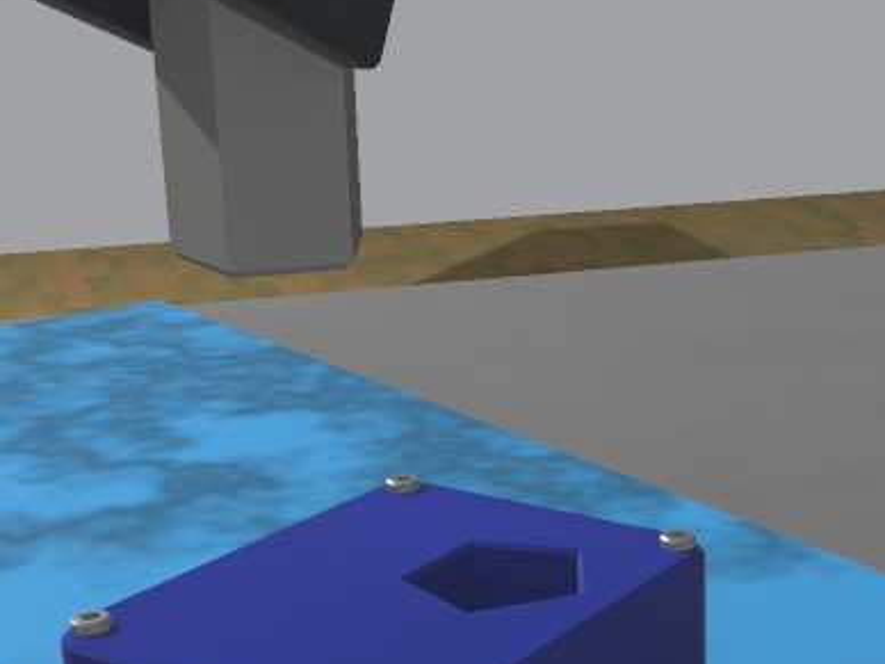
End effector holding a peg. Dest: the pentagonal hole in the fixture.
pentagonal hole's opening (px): [501, 573]
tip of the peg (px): [275, 257]
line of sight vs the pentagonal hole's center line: 68°
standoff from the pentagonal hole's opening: 51.8 mm
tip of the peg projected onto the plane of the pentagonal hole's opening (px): [302, 583]
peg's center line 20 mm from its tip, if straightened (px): [264, 120]
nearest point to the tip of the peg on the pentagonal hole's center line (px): [487, 252]
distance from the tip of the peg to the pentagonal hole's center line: 31.1 mm
